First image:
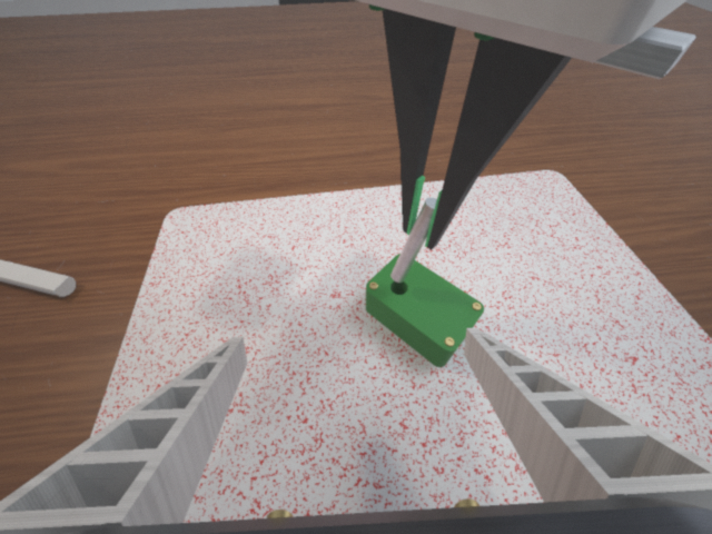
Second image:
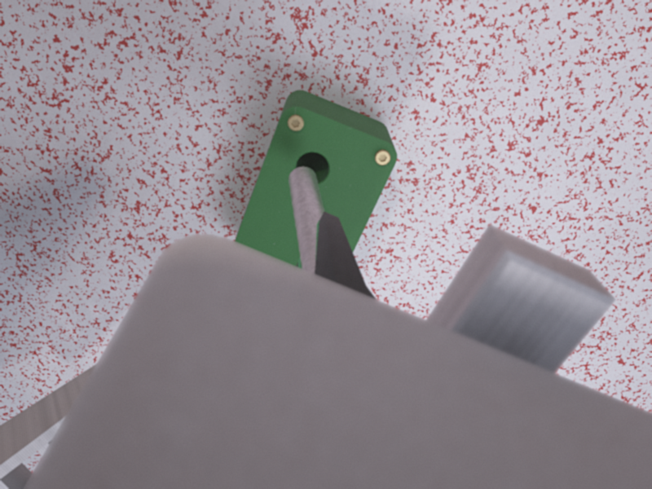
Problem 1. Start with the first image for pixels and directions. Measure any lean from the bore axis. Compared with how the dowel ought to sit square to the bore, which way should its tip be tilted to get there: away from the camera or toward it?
Away from the camera
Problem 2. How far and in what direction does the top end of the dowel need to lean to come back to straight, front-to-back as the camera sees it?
6° toward the camera
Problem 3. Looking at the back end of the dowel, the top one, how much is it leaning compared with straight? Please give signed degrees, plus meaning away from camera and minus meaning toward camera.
+6°
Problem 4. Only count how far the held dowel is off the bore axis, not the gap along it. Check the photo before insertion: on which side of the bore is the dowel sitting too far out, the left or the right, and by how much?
The left, 2 mm
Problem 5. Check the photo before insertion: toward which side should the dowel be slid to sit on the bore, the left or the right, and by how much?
The right, 2 mm
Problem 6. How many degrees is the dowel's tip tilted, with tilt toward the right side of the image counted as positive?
-11°
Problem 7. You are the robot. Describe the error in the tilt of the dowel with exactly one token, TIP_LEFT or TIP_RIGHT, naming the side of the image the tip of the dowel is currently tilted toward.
TIP_LEFT
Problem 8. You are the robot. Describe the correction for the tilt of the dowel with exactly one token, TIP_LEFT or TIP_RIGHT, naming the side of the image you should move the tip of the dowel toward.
TIP_RIGHT
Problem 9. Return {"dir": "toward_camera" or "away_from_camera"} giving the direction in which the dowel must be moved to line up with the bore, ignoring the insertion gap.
{"dir": "away_from_camera"}
